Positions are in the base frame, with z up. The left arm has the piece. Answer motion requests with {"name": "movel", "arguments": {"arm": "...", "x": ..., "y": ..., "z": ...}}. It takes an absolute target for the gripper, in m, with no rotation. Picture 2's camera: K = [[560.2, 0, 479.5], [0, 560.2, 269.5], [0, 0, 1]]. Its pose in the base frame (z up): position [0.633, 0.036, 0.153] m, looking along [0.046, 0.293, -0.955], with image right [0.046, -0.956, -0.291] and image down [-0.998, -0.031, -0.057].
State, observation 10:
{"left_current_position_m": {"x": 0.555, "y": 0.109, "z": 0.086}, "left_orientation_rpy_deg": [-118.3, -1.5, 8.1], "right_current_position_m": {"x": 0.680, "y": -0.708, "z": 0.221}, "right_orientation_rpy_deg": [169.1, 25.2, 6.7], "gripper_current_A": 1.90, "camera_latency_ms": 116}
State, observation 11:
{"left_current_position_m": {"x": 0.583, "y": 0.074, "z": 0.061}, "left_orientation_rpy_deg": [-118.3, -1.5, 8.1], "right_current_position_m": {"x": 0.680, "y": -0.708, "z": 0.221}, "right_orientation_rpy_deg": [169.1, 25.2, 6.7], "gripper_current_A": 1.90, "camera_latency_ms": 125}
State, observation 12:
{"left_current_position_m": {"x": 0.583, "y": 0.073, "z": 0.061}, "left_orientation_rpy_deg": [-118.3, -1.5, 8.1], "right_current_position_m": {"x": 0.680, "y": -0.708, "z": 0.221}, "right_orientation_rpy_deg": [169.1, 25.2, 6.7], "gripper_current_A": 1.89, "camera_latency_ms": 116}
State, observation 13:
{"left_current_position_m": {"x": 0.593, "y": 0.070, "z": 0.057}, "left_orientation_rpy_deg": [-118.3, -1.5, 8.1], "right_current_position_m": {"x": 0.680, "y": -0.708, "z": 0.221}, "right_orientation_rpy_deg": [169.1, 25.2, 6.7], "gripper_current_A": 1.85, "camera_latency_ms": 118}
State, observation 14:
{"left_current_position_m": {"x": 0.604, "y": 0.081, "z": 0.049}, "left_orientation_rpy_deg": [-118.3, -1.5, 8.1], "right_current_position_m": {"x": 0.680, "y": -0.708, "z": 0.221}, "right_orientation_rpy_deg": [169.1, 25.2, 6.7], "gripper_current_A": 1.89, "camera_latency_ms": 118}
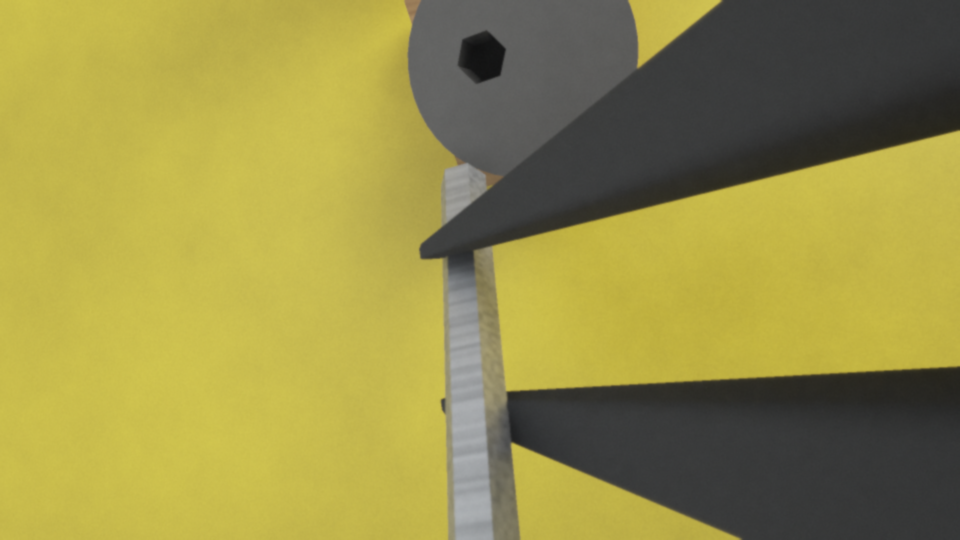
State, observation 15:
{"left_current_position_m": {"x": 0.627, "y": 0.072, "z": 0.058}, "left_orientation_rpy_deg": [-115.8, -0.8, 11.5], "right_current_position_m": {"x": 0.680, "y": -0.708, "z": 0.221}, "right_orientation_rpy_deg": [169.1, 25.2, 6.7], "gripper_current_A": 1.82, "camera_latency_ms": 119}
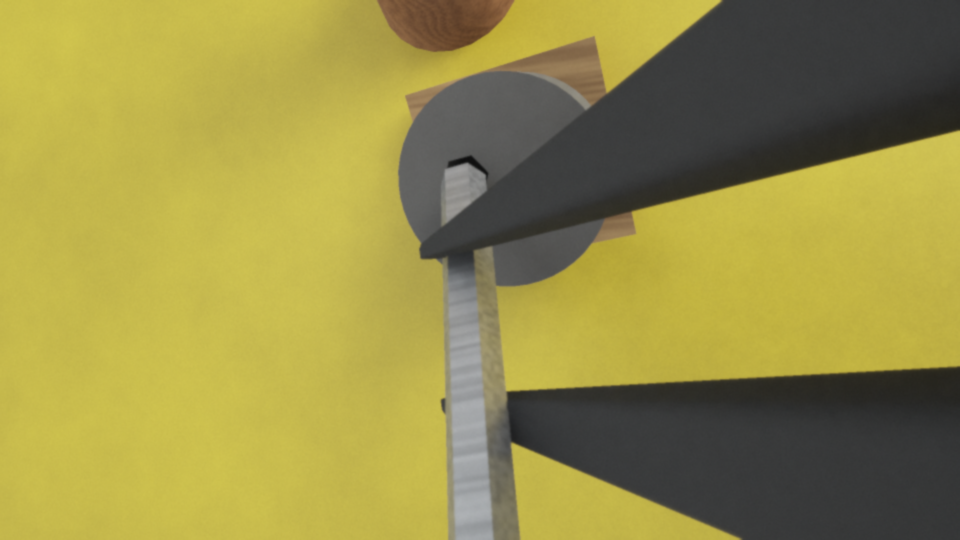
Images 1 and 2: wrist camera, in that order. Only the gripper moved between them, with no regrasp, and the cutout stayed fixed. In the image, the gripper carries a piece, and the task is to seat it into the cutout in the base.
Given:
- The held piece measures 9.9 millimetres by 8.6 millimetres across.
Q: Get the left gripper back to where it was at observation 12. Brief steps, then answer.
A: Now at {"x": 0.627, "y": 0.072, "z": 0.058}
Move by {"x": -0.044, "y": 0.001, "z": 0.003}
x: 0.627 - 0.044 = 0.583
y: 0.072 + 0.001 = 0.073
z: 0.058 + 0.003 = 0.061
So: {"name": "movel", "arguments": {"arm": "left", "x": 0.583, "y": 0.073, "z": 0.061}}

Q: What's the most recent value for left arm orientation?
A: [-115.8, -0.8, 11.5]

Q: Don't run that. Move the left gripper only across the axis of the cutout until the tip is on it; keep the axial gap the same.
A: {"name": "movel", "arguments": {"arm": "left", "x": 0.627, "y": 0.072, "z": 0.058}}
